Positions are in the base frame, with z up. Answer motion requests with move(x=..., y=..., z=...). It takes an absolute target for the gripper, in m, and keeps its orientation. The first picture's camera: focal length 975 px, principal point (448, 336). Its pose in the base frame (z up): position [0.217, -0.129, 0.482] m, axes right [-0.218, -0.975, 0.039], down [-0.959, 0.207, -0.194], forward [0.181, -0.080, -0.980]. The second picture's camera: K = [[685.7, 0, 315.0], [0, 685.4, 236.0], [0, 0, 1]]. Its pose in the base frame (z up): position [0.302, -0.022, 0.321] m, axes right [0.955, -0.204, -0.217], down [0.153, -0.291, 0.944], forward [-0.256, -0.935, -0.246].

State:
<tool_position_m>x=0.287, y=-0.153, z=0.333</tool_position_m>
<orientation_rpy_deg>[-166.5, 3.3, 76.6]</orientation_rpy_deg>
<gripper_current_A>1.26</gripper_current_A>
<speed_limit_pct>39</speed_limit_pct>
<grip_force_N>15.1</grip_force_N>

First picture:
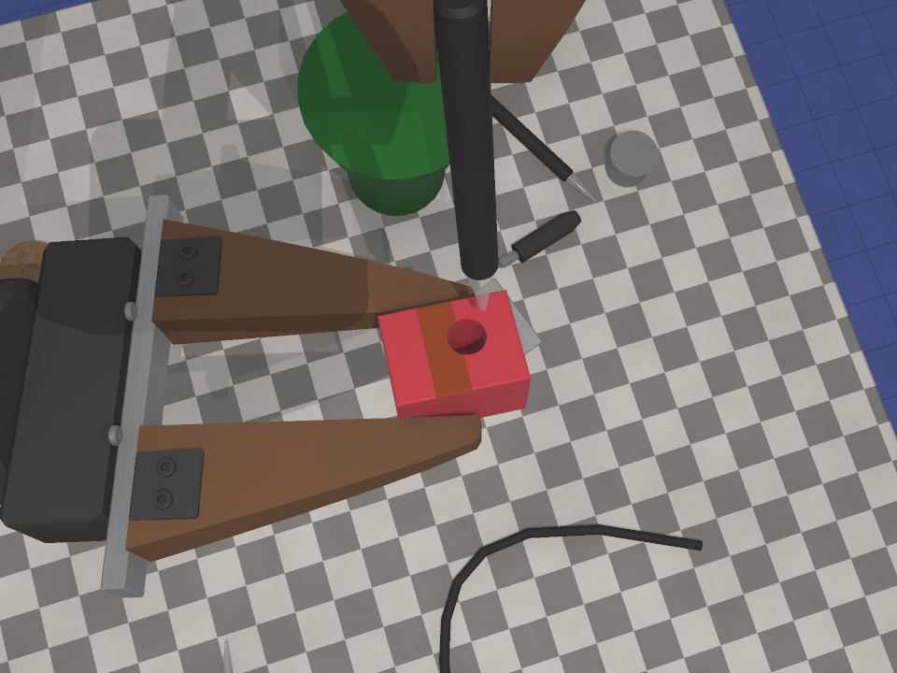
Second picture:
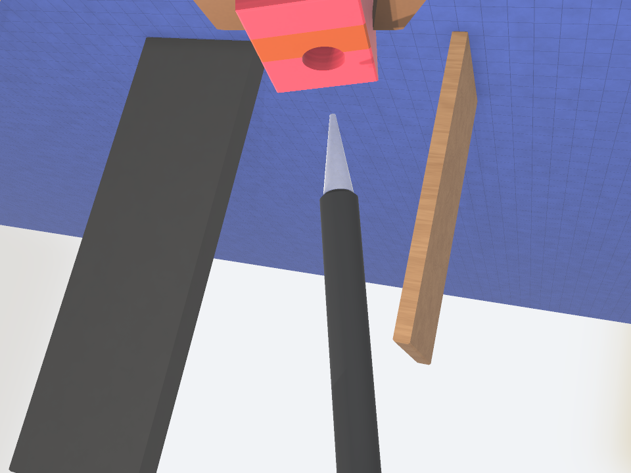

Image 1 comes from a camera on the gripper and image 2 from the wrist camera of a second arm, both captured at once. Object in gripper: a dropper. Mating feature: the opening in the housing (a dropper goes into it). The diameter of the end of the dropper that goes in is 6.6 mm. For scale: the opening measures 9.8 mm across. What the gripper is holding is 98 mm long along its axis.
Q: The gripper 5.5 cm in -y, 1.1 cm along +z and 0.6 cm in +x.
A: move(x=0.293, y=-0.208, z=0.344)

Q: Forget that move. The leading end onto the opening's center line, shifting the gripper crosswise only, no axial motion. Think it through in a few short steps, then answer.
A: Now at x=0.287, y=-0.153, z=0.333
Move by x=-0.001, y=0.004, z=0.000
x: 0.287 - 0.001 = 0.286
y: -0.153 + 0.004 = -0.149
z: 0.333 + 0.000 = 0.333
So: move(x=0.286, y=-0.149, z=0.333)
